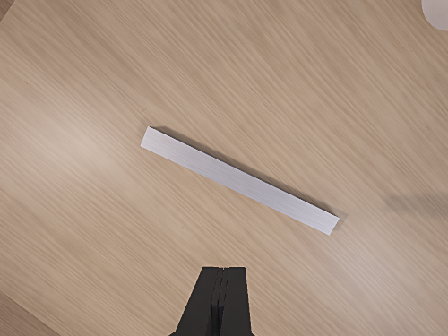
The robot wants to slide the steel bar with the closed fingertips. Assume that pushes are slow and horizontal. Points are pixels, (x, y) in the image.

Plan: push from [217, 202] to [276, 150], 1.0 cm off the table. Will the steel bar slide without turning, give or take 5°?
No
